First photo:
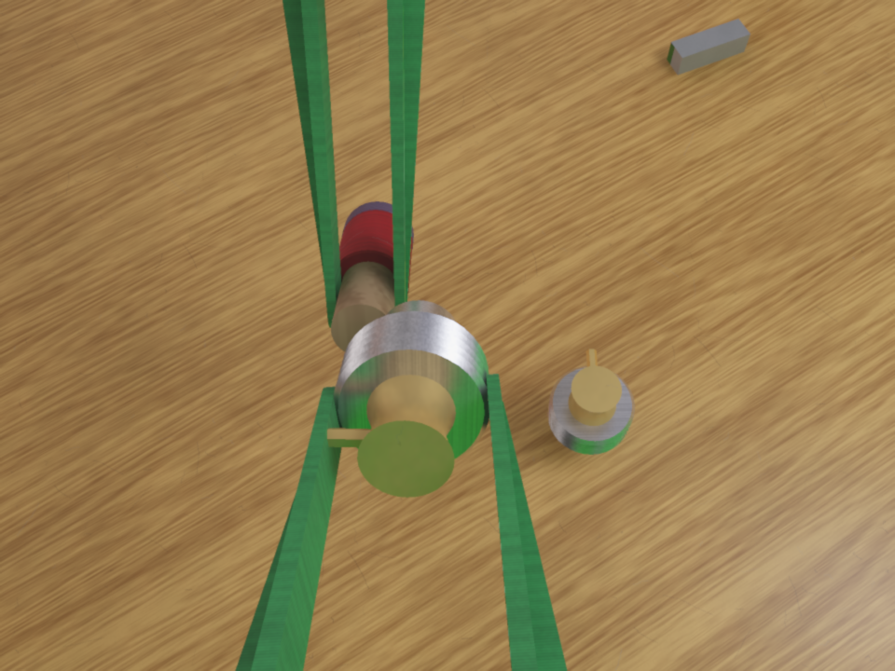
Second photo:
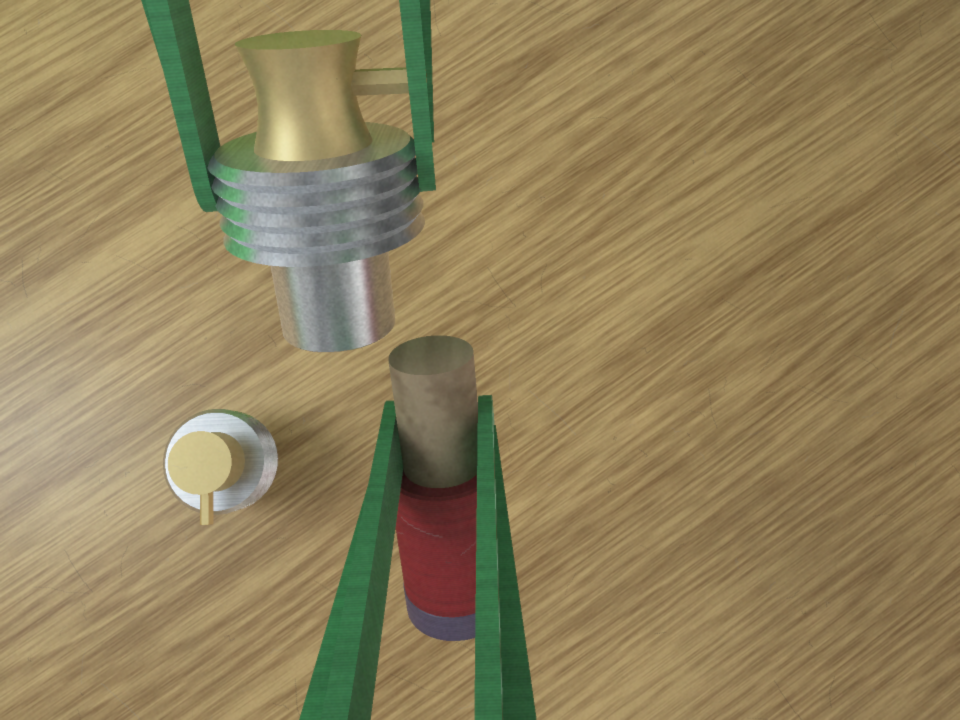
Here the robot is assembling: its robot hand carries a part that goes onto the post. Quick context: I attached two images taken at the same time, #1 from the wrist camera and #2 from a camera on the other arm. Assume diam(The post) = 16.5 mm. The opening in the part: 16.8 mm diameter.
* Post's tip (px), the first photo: [361, 331]
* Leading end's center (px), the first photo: [419, 335]
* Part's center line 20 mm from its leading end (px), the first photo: [414, 378]
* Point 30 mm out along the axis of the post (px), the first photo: [350, 397]
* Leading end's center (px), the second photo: [339, 326]
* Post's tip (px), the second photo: [430, 354]
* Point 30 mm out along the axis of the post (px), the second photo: [414, 203]
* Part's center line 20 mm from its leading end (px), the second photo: [324, 222]
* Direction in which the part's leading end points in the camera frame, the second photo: [0.04, 0.87, 0.49]
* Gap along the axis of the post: 9.0 mm
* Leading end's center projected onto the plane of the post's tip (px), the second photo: [346, 369]
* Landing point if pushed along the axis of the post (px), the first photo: [420, 318]
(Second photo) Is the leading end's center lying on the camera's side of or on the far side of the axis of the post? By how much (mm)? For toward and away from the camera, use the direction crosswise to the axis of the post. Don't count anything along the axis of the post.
1.4 mm to the camera's side
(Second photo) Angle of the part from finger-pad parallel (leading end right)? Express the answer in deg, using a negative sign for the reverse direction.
-1
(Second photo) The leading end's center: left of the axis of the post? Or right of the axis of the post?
Left
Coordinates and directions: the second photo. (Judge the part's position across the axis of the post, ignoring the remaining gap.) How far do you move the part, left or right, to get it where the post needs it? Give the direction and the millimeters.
16.2 mm right
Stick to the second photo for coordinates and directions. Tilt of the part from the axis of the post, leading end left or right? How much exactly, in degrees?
1° left
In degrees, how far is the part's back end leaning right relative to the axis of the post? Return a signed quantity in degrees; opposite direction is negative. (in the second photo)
1
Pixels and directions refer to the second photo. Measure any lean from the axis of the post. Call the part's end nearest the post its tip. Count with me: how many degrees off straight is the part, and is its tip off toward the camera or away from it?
2 degrees, away from the camera.
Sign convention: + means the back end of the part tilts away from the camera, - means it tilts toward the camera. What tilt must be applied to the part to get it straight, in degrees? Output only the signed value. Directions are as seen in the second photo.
+2
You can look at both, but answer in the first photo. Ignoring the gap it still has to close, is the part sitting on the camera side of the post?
Yes
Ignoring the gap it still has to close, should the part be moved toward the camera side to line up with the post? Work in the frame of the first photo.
No
